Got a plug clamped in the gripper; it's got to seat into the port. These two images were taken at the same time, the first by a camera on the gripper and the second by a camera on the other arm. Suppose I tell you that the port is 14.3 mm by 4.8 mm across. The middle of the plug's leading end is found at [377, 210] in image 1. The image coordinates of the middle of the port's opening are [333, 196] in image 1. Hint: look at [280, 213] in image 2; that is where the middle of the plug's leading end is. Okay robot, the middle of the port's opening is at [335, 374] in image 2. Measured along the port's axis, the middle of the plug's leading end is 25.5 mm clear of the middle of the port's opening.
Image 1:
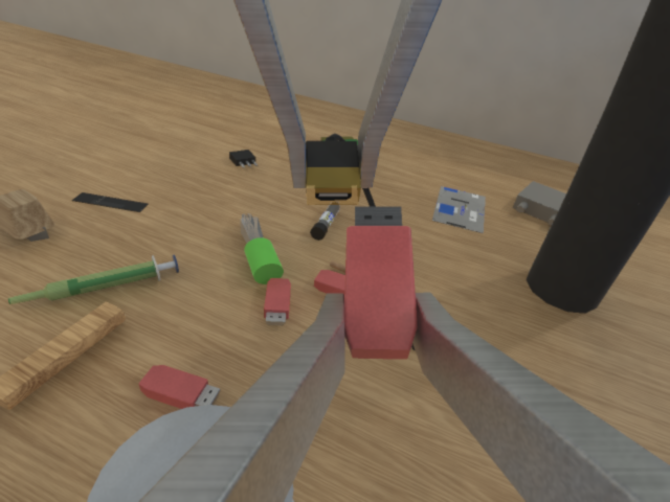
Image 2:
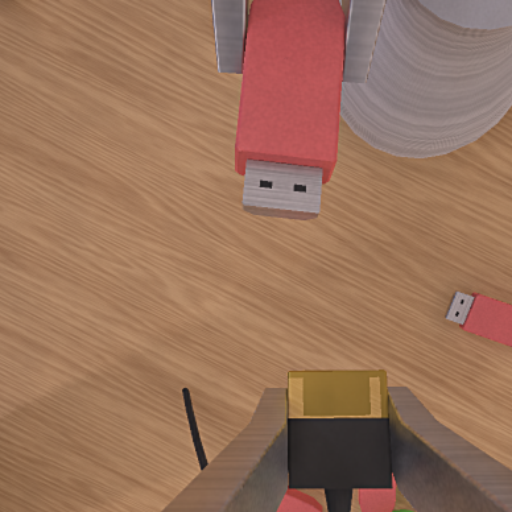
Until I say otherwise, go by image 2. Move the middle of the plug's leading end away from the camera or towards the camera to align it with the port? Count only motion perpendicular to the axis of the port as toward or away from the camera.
away

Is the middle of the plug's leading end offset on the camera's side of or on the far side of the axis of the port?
camera's side

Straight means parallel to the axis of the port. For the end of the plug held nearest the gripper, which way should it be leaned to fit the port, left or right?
left

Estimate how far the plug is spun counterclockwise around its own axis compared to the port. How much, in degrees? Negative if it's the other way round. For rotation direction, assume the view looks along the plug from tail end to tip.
6.5

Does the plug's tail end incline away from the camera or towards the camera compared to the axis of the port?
towards

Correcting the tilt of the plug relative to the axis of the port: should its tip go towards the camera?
yes
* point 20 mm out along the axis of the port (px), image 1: [335, 240]
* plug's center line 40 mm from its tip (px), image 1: [379, 333]
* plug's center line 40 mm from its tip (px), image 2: [296, 25]
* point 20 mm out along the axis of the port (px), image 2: [332, 287]
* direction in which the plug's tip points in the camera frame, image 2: [-0.08, 0.98, -0.21]
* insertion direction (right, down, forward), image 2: [0.01, 0.97, -0.25]
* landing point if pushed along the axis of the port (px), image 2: [280, 350]
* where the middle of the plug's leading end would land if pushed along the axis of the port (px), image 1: [370, 147]

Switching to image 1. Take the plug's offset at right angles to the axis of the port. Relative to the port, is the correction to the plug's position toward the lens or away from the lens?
Away from the lens

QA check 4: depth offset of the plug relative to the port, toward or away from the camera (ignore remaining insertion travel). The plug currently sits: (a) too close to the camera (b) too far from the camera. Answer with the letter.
a
